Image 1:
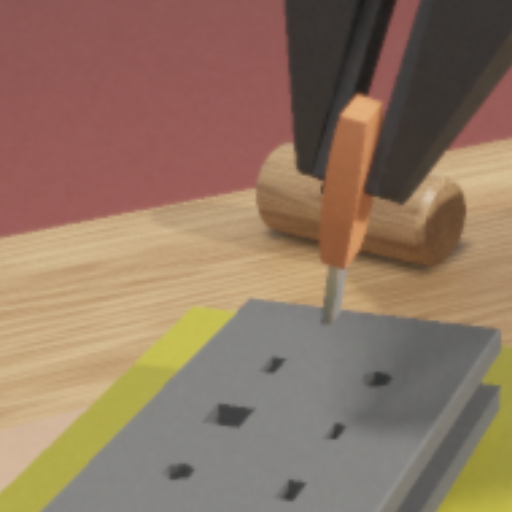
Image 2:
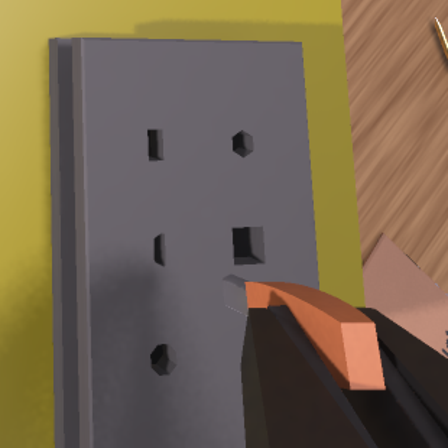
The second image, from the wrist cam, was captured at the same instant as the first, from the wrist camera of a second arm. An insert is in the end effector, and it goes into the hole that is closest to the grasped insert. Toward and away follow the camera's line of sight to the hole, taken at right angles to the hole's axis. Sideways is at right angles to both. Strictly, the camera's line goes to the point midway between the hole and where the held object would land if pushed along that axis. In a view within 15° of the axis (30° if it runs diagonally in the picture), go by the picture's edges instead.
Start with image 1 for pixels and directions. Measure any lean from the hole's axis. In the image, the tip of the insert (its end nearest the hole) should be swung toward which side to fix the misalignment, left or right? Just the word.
right
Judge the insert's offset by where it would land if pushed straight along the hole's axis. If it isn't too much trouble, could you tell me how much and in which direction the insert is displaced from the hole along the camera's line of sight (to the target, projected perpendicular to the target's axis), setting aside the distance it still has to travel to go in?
1.1 mm away from the camera
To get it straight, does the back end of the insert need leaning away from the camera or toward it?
Away from the camera
